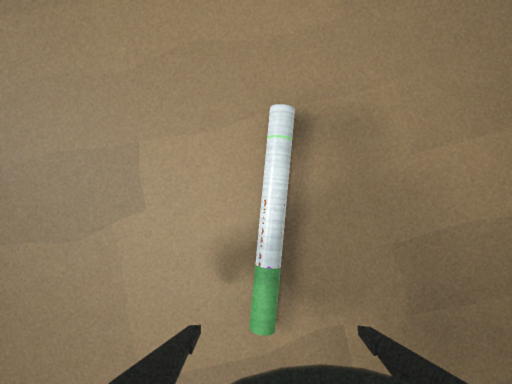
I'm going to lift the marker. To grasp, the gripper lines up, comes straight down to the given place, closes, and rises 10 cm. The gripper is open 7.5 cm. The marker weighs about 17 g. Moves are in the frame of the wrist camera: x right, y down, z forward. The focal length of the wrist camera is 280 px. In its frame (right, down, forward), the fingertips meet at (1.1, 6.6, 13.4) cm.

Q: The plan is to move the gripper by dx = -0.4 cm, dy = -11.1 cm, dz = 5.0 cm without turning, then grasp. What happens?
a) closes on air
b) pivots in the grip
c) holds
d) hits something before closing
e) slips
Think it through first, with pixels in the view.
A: Open fingertips: (209, 123) and (323, 123)
Their height above the table: 0.3 cm
Way in: clear.
The fingers overlap it by 1.3 cm from their tips.
Width at the pads: 1.5 cm
Once gripped, the pads press on it head-on.
Weight: about 17 g
Center of mass: (272, 218), 6.2 cm horizontally from the middle of where it's gripped
The pads can hold that.
Answer: c
